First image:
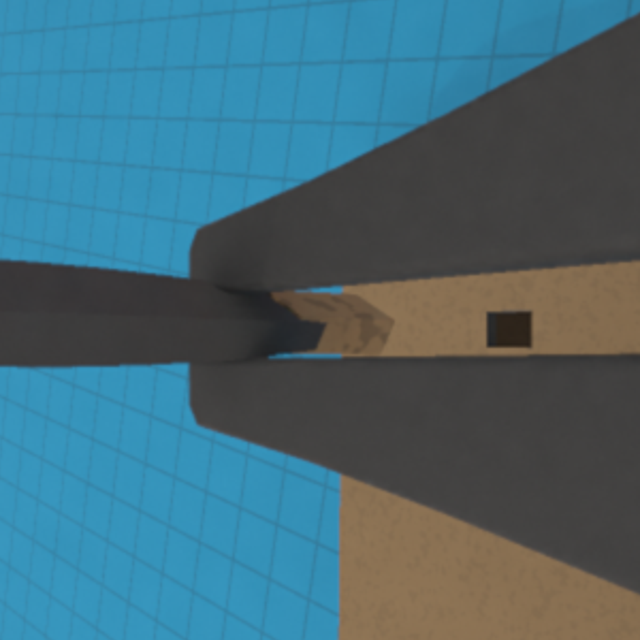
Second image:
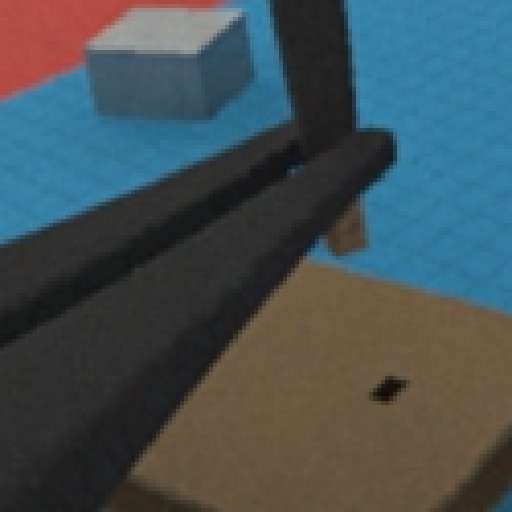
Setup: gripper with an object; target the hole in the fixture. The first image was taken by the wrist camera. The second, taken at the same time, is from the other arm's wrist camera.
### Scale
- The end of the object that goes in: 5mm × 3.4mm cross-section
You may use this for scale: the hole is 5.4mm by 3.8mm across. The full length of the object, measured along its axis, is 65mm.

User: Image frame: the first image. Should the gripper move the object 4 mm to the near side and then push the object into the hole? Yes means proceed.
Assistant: No. That move goes the wrong way. Roll the object 29° counterclockwise, as seen from its tail end. Move the object 4 mm to the far side. Then push it straight in.
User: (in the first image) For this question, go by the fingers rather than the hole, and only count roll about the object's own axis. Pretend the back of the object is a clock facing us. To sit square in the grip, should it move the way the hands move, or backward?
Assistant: It should move backward, 30°.
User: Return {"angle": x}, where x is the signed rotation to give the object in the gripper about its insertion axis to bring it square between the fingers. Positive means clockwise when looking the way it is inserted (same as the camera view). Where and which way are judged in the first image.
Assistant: {"angle": -30}
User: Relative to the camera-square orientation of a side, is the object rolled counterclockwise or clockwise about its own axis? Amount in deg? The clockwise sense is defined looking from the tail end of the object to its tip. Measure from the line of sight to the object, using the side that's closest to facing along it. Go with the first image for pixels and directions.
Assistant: 26° clockwise
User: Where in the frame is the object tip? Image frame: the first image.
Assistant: (370, 324)
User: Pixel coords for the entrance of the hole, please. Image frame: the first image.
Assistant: (509, 329)
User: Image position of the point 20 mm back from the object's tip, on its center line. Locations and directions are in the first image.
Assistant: (194, 317)
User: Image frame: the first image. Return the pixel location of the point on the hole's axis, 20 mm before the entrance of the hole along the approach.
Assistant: (379, 324)
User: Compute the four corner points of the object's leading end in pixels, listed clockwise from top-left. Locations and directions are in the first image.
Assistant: (358, 294), (396, 320), (381, 354), (344, 327)
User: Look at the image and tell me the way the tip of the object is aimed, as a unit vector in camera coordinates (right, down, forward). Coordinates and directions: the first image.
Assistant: [0.81, 0.02, 0.58]
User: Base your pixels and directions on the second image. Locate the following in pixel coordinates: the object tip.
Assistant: (346, 248)
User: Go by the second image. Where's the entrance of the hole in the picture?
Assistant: (388, 389)
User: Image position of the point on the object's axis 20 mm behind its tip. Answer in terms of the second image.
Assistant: (325, 114)
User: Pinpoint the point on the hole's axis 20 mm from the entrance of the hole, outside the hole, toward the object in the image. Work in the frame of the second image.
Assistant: (370, 270)
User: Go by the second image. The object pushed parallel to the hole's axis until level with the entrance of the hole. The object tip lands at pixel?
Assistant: (371, 405)
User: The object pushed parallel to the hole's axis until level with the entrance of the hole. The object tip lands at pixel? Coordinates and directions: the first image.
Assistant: (543, 330)
